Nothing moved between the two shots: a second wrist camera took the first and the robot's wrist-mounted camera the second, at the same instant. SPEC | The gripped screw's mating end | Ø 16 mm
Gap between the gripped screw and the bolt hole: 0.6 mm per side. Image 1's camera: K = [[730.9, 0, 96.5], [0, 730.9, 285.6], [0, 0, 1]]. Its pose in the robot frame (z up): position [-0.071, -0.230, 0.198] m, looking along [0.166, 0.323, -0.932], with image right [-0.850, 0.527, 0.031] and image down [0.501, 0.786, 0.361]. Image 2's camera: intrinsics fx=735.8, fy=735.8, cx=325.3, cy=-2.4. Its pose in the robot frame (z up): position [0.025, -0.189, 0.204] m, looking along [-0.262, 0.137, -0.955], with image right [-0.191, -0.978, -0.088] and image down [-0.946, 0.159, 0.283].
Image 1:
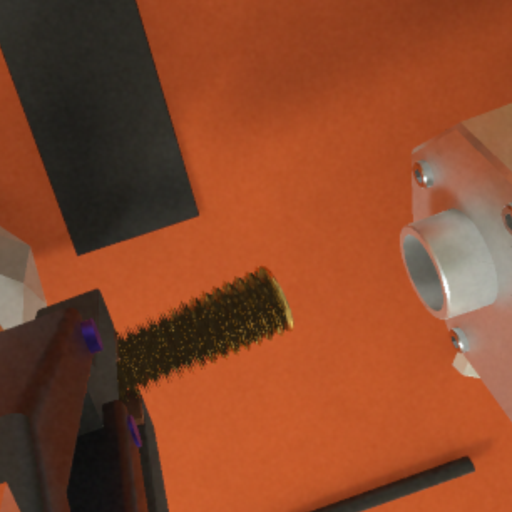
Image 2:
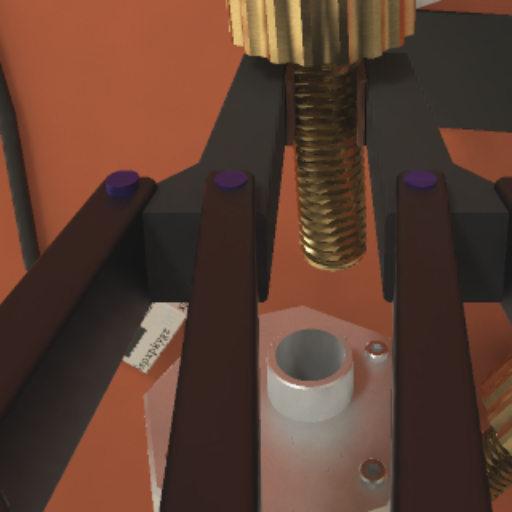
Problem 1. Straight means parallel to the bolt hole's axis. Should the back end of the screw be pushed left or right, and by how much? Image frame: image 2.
Right, 3°

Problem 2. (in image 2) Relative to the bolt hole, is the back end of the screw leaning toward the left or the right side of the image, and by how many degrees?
Toward the left side, 3 degrees

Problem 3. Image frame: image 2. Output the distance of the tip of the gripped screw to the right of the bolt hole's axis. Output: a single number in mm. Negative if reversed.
6

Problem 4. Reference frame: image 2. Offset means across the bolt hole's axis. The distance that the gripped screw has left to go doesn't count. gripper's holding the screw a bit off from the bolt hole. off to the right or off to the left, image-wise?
to the right

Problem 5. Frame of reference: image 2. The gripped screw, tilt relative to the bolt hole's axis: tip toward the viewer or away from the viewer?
away

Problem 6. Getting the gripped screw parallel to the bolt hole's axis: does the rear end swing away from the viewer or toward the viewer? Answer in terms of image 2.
away
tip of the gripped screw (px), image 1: [278, 297]
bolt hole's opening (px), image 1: [422, 272]
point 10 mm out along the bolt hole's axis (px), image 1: [376, 288]
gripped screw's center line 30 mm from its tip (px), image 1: [149, 353]
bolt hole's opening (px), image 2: [310, 353]
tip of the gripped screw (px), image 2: [333, 248]
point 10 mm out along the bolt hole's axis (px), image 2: [310, 320]
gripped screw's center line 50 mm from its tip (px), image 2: [324, 57]
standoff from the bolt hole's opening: 30 mm
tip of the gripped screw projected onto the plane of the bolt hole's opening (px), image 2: [333, 354]
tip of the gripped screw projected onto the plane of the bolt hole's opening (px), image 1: [416, 248]

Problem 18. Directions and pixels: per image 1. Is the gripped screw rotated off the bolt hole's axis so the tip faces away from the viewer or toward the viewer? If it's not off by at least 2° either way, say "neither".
away
